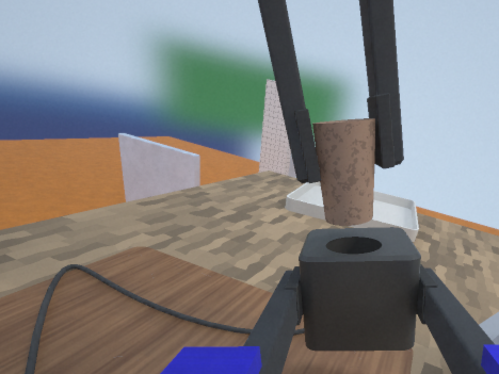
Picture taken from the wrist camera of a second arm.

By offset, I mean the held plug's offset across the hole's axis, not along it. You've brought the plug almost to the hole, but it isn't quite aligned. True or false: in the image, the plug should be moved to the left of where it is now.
False
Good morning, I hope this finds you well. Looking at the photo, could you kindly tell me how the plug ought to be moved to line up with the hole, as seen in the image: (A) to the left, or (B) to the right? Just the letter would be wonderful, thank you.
B
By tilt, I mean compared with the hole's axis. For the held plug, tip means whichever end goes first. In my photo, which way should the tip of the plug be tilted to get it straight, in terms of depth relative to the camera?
Toward the camera
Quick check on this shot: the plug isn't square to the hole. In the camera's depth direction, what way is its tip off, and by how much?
Away from the camera, 5°
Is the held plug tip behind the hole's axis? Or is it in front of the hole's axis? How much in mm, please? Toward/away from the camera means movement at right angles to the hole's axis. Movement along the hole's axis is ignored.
Behind, 12.7 mm
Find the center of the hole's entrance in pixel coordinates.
[353, 244]
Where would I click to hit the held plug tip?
[349, 217]
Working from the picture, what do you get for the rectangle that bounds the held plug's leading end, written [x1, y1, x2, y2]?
[325, 210, 372, 225]
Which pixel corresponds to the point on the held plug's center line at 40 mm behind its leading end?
[344, 126]
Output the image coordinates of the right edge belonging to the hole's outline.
[381, 244]
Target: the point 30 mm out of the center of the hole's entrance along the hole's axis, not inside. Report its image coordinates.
[353, 175]
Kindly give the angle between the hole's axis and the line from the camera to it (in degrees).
72 degrees
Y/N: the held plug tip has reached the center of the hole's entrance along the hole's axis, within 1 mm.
No
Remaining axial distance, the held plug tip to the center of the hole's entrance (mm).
9.3 mm
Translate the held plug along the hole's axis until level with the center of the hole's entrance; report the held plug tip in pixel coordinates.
[349, 236]
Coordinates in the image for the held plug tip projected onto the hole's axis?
[353, 224]
